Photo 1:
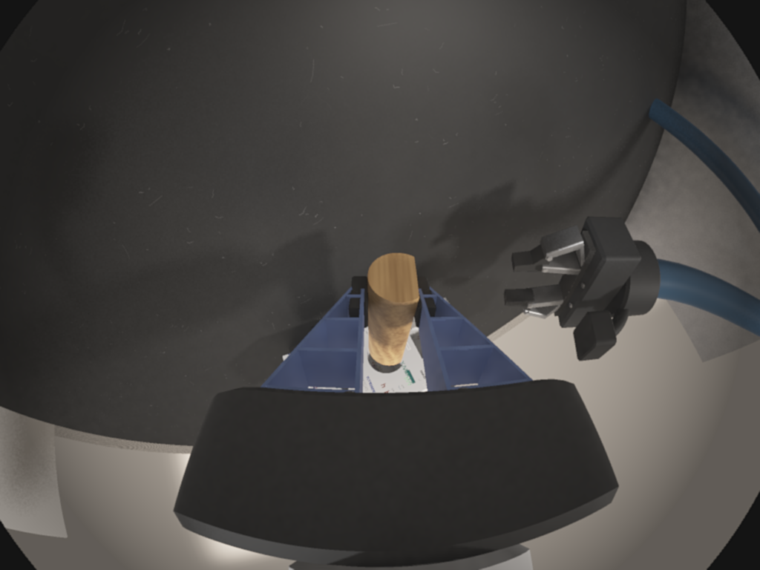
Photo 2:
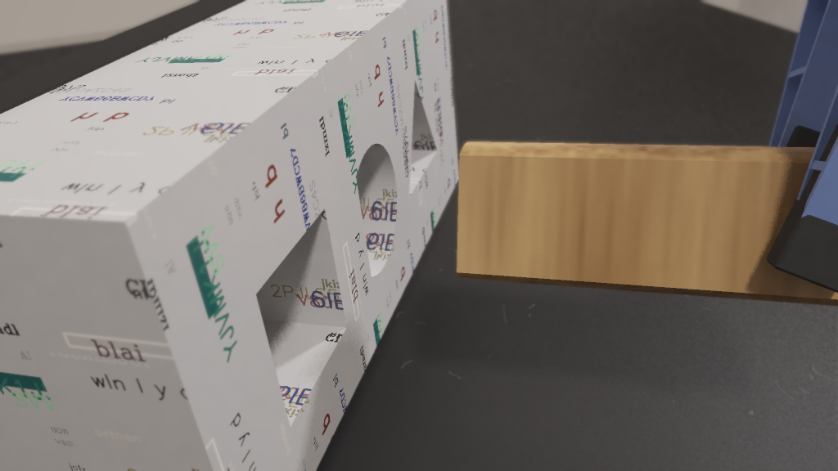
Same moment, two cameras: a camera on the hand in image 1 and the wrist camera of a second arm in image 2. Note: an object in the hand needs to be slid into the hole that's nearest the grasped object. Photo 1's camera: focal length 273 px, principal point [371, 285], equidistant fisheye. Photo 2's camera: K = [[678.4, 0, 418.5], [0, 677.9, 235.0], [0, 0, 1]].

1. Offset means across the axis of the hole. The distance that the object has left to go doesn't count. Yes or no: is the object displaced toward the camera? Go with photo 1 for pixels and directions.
Yes
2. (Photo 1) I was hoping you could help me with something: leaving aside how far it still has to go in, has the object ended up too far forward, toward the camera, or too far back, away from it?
forward
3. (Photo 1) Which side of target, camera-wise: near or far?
Near.
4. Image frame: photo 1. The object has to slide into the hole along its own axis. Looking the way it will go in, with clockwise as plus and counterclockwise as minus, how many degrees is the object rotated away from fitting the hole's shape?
+22°
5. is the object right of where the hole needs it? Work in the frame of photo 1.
yes
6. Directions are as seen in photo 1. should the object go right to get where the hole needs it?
no
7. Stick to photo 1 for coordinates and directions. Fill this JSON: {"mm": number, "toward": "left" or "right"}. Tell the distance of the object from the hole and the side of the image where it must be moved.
{"mm": 1.2, "toward": "left"}
